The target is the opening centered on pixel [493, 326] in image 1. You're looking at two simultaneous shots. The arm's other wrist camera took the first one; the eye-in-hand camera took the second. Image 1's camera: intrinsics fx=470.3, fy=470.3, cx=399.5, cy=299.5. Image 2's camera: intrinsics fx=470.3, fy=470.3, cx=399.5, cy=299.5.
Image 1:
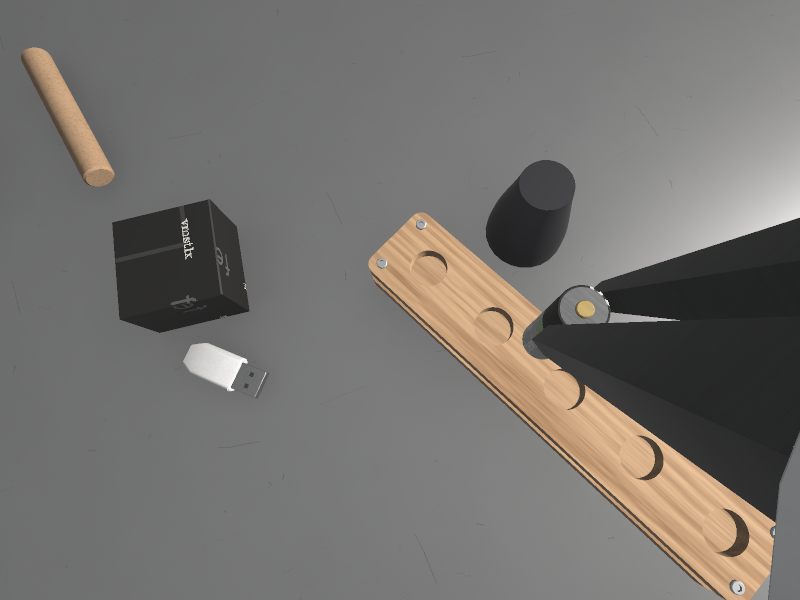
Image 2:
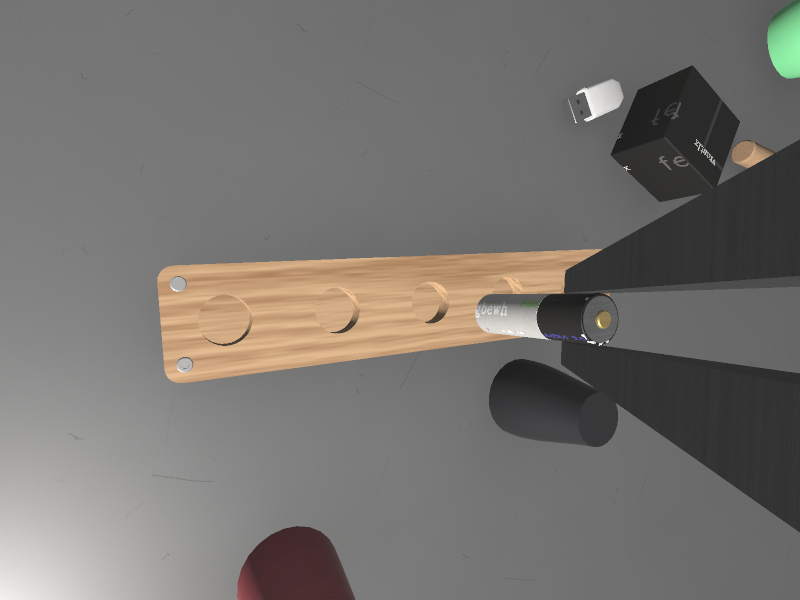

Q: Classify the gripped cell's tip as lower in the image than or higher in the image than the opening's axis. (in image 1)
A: Lower
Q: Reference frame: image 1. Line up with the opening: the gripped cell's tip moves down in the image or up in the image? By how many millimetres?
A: 7.8 mm up
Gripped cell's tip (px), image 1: [541, 340]
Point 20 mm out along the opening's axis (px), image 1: [501, 315]
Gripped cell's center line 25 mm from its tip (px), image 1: [559, 327]
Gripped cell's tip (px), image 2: [491, 313]
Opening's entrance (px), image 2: [508, 295]
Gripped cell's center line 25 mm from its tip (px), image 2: [537, 315]
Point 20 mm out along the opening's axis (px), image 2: [543, 295]
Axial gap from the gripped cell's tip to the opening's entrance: 10.7 mm
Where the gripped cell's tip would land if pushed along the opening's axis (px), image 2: [474, 312]
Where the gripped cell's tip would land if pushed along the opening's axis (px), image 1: [535, 345]
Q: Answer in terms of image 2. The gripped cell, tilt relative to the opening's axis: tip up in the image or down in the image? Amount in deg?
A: 0.0°
